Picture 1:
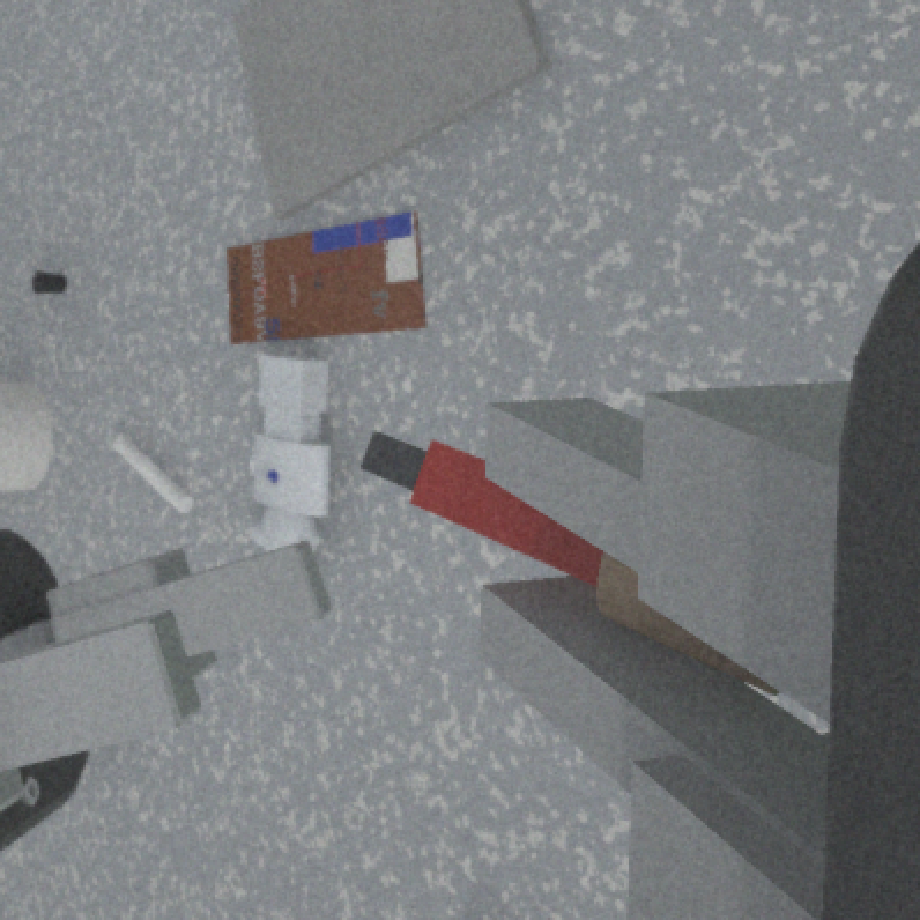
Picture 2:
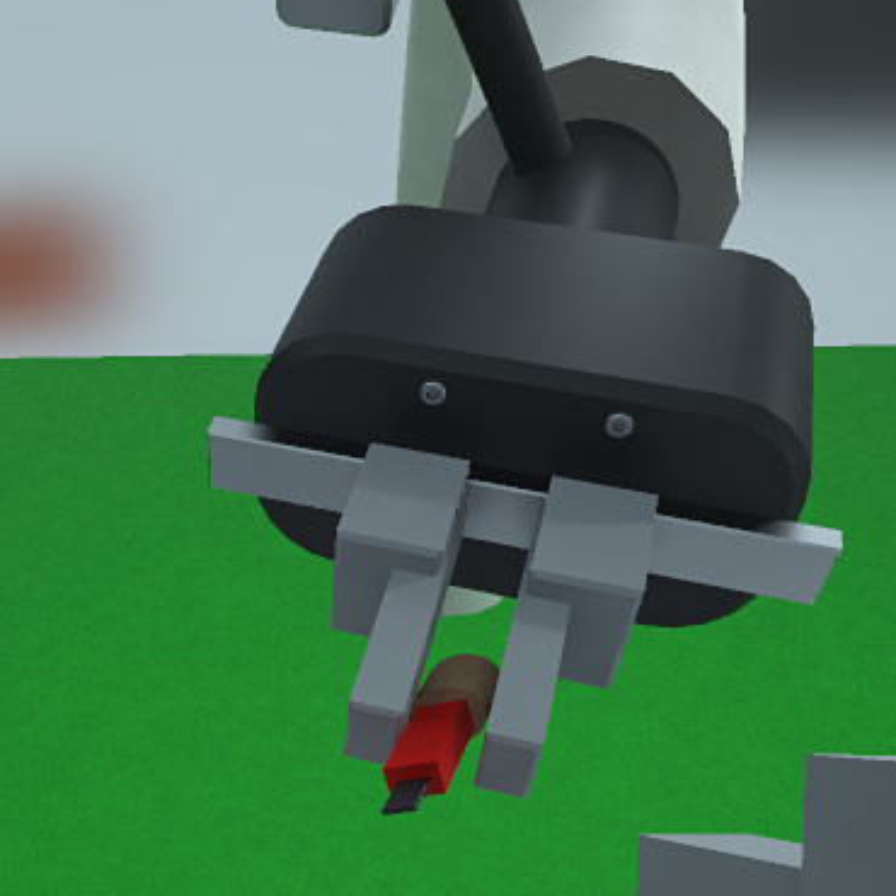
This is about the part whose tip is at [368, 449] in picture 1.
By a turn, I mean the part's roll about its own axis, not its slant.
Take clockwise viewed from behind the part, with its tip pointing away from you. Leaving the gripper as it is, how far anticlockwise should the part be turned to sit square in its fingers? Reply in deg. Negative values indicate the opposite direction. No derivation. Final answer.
26
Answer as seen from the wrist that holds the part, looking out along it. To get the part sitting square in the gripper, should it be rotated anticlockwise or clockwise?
Anticlockwise
